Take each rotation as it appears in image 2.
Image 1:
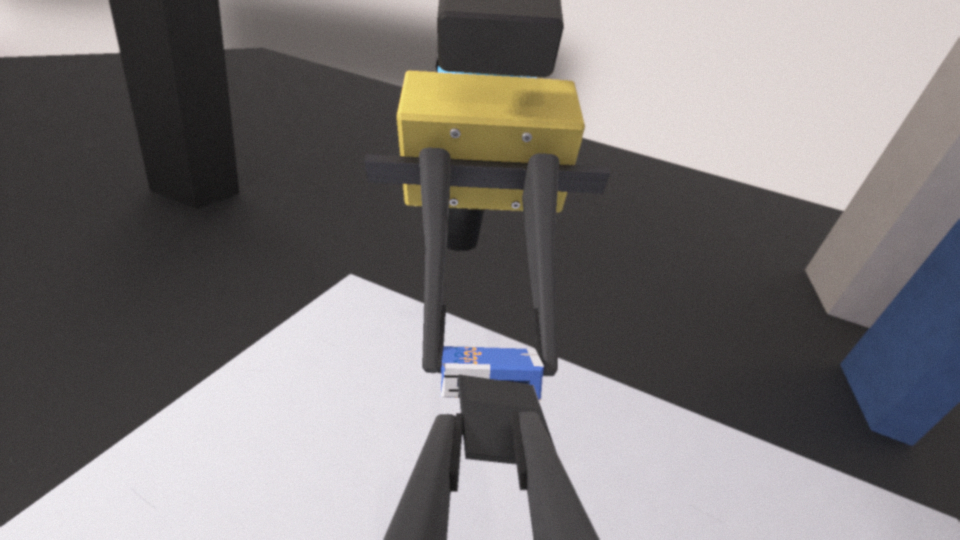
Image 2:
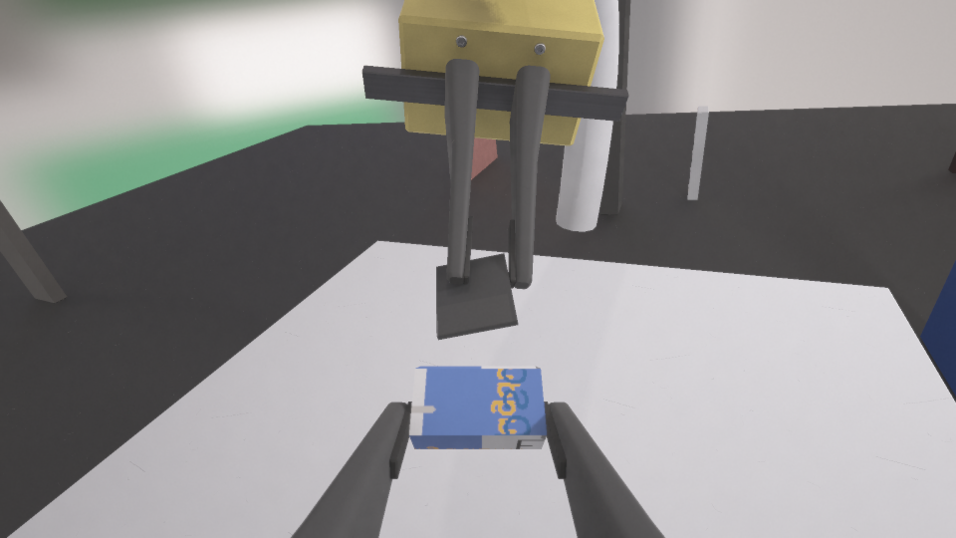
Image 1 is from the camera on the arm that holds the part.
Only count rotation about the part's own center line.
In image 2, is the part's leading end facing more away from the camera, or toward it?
toward

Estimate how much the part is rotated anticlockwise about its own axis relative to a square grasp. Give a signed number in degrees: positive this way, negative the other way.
16
